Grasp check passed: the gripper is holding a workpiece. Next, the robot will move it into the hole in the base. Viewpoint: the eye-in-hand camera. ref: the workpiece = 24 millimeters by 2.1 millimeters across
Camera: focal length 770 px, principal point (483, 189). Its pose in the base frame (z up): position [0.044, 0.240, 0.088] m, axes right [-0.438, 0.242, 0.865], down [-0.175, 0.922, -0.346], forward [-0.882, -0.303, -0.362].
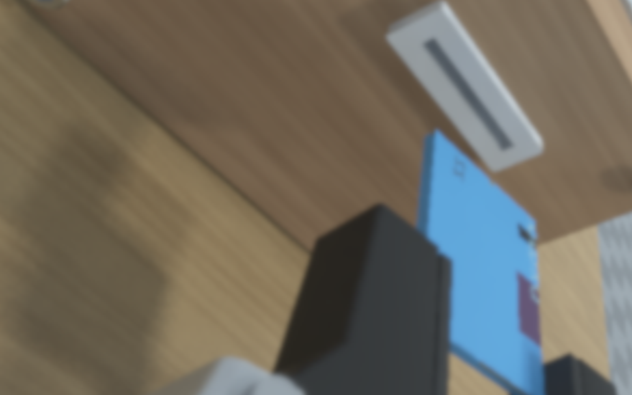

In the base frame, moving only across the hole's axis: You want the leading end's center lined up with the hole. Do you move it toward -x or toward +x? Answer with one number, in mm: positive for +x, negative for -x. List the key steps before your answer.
Move to the right ≈ -2.1 mm, along [-0.45, 0.25, 0.86]
Move further from the camera ≈ -6.4 mm, along [-0.75, 0.42, -0.52]
x: -2.1 × -0.45 + -6.4 × -0.75 = 5.7 mm
=> 5.7
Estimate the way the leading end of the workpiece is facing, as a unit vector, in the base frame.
[-0.50, -0.87, 0.00]
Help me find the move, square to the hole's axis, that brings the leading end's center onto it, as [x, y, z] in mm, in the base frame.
[5.7, -3.2, 1.5]
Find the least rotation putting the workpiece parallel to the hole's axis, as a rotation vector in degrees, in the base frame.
[0, 0, 0]
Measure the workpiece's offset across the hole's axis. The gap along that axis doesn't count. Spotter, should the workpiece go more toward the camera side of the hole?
Yes
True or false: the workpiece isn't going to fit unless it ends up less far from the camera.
True
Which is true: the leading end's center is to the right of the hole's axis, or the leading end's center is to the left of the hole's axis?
Right
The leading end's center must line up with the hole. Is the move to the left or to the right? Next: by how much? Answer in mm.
2.1 mm left
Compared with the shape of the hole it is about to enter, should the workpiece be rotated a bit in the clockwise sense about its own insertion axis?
Yes
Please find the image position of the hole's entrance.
(470, 98)
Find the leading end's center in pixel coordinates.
(482, 180)
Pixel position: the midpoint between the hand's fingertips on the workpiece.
(483, 322)
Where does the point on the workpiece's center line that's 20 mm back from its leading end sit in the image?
(481, 287)
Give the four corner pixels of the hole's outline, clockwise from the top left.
(419, 44), (433, 37), (514, 146), (501, 151)
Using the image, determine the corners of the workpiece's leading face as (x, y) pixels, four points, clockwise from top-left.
(424, 135), (435, 128), (534, 220), (523, 225)
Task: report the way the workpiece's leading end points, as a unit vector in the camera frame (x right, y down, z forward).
[0.01, -0.71, 0.70]
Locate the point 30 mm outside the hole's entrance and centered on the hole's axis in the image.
(466, 248)
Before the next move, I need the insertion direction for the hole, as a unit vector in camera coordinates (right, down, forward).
[0.00, -0.72, 0.70]
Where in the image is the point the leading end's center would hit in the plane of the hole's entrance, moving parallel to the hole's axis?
(483, 129)
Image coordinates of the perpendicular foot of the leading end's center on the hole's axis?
(468, 148)
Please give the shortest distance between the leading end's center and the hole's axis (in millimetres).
6.7
